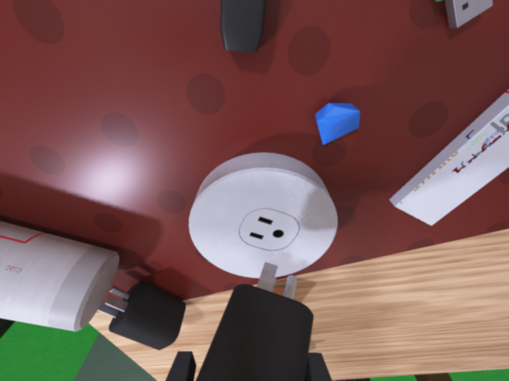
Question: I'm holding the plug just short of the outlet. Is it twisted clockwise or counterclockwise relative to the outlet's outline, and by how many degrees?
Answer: Counterclockwise, 21.6 degrees.
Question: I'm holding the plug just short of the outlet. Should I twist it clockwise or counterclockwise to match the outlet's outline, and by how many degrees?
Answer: Clockwise, 21.6 degrees.
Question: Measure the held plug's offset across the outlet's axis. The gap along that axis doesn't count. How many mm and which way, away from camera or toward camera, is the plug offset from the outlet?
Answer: 4.0 mm away from the camera.
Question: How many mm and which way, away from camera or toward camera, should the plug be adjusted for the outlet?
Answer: 4.0 mm toward the camera.
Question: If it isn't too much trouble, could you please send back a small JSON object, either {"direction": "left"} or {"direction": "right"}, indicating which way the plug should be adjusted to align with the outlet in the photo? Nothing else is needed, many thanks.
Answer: {"direction": "left"}
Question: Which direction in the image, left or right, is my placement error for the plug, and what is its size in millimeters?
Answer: Right, 4.2 mm
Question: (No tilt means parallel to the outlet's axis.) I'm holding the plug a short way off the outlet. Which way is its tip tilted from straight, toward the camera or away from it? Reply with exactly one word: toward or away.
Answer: toward
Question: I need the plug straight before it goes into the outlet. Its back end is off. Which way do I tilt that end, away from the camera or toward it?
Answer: Toward the camera.
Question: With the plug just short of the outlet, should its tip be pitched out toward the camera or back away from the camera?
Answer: Back away from the camera
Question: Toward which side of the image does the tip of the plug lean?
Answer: Right
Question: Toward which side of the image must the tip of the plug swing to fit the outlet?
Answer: Left
